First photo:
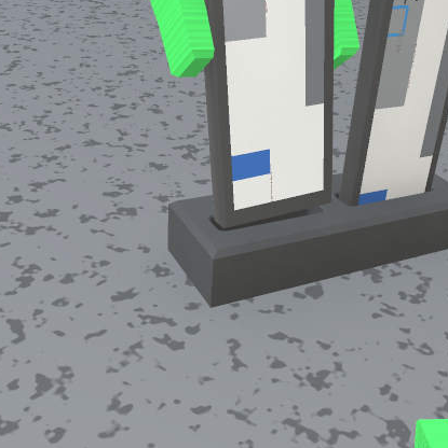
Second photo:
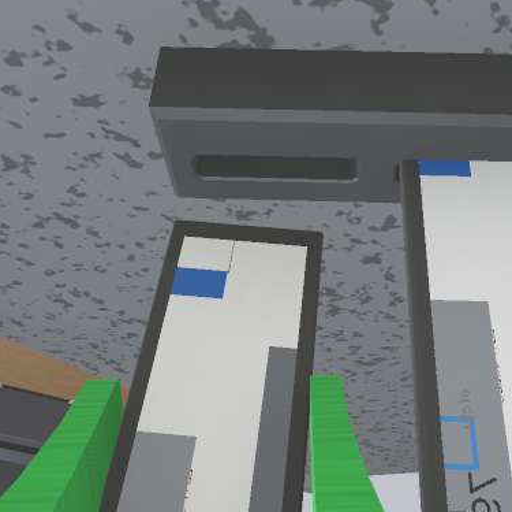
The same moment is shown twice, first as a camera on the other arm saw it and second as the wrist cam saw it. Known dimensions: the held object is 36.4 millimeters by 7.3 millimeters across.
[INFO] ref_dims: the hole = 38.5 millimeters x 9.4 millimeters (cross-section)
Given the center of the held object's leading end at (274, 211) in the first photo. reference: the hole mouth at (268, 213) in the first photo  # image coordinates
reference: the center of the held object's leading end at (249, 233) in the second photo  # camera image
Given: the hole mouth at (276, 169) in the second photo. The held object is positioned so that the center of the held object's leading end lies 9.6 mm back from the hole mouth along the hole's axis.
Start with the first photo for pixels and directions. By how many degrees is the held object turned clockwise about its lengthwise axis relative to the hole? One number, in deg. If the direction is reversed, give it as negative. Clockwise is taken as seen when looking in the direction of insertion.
1
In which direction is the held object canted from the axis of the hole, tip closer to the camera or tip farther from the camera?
Closer
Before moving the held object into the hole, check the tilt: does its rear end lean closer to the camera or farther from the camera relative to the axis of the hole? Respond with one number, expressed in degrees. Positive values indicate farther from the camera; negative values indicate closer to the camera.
5
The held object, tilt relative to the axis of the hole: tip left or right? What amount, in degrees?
7° right
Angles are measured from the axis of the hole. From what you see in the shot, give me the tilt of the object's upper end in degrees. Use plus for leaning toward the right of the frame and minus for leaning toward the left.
-7°
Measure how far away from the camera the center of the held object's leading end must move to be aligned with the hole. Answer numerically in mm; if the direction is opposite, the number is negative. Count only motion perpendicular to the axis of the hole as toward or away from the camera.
15.6
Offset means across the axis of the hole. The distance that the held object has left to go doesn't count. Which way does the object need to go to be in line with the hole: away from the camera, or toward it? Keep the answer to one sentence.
It needs to go away from the camera.
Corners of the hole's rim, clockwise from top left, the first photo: (208, 216), (311, 197), (326, 210), (220, 231)
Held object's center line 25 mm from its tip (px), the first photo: (272, 129)
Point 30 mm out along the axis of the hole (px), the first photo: (277, 126)
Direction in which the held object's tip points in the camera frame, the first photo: [0.03, 0.91, 0.42]
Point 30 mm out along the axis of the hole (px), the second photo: (269, 287)
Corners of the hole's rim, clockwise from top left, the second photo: (191, 155), (359, 159), (357, 182), (197, 178)
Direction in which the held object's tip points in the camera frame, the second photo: [0.08, -0.75, 0.65]
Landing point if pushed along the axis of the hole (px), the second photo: (251, 200)
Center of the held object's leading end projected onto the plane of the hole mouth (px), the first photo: (271, 238)
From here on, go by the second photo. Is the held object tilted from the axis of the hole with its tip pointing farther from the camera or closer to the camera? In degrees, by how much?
7° farther
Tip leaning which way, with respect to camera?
Away from the camera.
